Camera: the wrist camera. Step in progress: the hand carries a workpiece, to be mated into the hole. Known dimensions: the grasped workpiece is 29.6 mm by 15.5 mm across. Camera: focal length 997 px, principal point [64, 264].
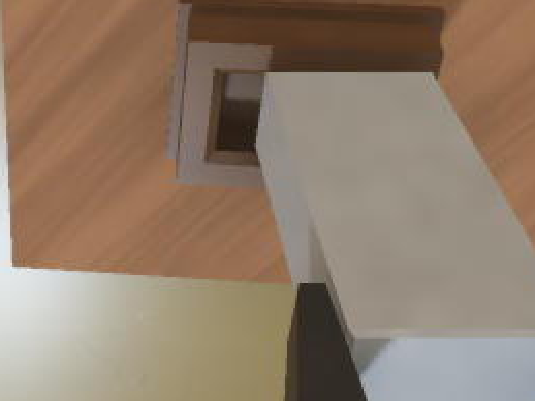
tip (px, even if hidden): [340, 107]
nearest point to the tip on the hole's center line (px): [303, 126]
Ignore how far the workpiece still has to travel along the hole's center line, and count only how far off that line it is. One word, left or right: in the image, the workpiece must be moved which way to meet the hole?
left
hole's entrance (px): [302, 122]
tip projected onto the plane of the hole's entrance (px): [339, 103]
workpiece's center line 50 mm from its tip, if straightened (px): [380, 281]
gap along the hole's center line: 2 mm
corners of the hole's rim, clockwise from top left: [224, 78], [395, 86], [377, 164], [215, 156]
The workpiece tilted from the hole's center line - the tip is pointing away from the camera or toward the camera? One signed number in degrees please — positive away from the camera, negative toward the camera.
-2
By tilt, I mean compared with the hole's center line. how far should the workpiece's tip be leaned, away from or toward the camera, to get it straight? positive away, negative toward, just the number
+2°
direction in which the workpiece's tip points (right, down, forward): [0.00, -0.64, 0.77]
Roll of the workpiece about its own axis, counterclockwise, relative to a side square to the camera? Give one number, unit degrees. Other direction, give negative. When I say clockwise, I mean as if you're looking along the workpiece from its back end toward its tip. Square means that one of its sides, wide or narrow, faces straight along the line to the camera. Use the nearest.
-28
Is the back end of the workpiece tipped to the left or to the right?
right
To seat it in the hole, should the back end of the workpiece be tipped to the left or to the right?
left
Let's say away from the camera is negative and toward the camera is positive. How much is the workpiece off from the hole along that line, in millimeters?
+2 mm
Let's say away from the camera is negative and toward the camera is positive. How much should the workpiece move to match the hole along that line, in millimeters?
-2 mm
